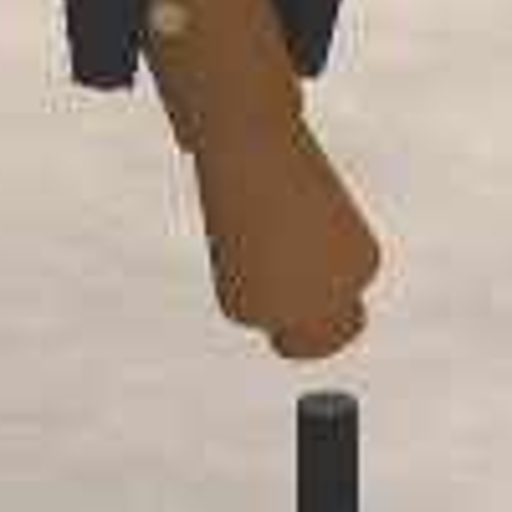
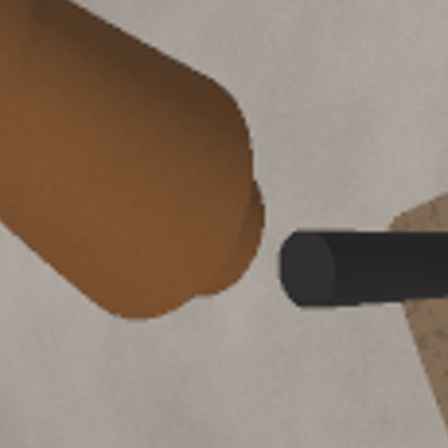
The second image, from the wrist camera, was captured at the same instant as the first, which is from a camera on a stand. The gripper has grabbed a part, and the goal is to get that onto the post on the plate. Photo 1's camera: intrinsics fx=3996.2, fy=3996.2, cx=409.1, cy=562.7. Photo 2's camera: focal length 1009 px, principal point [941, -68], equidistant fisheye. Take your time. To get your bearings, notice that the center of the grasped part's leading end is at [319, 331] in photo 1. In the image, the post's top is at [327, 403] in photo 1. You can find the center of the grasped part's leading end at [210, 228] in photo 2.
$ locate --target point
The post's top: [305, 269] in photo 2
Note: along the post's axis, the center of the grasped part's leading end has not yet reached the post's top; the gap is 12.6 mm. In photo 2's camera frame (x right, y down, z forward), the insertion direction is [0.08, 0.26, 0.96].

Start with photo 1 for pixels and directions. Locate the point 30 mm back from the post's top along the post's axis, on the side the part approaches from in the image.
[326, 199]
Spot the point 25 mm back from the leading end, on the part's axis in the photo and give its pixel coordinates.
[263, 180]
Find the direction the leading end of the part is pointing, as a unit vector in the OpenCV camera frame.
[0.28, 0.75, 0.60]
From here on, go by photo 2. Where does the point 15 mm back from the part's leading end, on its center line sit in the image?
[112, 163]
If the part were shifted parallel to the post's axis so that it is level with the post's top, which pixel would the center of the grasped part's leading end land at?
[293, 231]
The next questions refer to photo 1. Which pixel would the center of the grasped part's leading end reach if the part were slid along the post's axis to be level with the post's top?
[320, 415]
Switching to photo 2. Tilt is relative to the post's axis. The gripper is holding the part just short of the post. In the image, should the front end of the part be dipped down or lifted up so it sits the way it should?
up
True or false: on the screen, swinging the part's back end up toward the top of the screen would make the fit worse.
True
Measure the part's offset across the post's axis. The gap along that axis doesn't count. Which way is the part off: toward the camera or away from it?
Away from the camera, 2 mm.
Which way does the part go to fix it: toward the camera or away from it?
Toward the camera, 2 mm.
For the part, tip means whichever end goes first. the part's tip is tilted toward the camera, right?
no
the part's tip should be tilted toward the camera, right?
yes
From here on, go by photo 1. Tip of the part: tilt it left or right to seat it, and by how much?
Left by 16.8°
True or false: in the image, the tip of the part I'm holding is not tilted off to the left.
True
